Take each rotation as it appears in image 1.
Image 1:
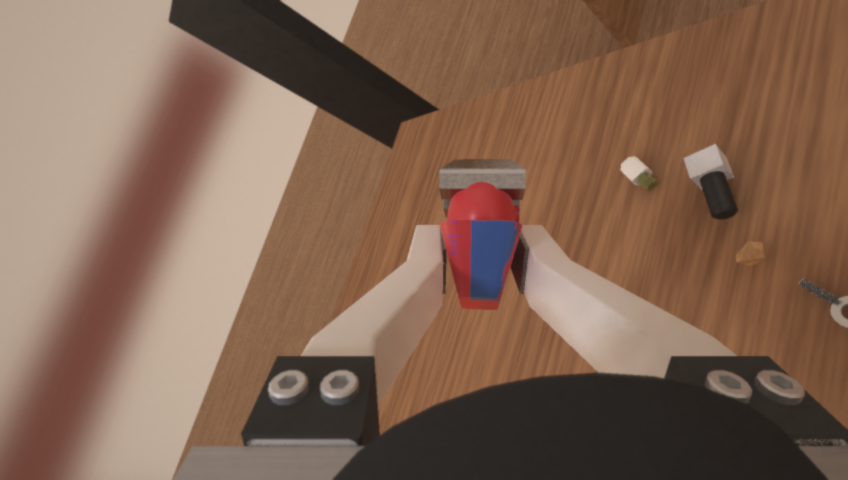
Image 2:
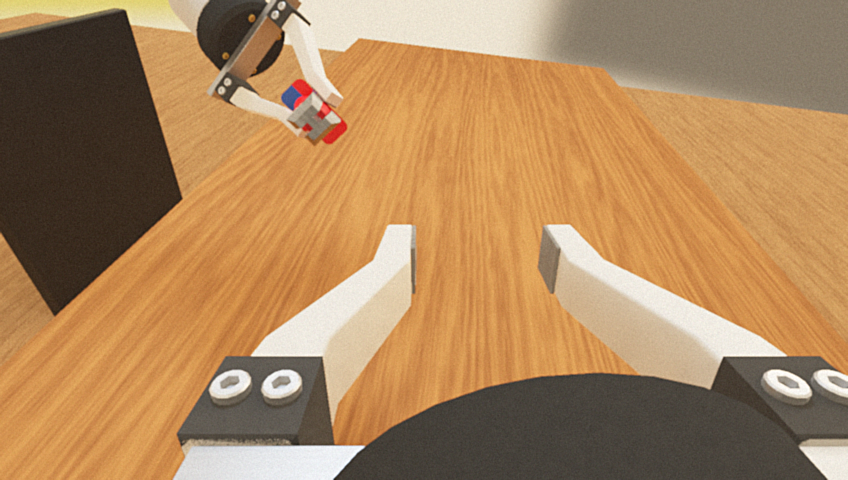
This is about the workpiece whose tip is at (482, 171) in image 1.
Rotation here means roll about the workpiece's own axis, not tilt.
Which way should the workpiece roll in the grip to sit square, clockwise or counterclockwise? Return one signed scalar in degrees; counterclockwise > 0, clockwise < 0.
-7

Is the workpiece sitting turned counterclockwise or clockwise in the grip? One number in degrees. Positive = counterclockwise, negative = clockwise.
7
